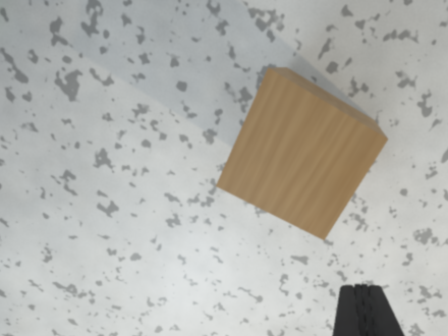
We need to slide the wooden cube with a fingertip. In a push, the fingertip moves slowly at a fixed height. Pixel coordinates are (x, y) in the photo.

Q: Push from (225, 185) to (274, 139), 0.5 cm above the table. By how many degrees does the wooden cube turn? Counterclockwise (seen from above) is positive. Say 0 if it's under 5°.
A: -30
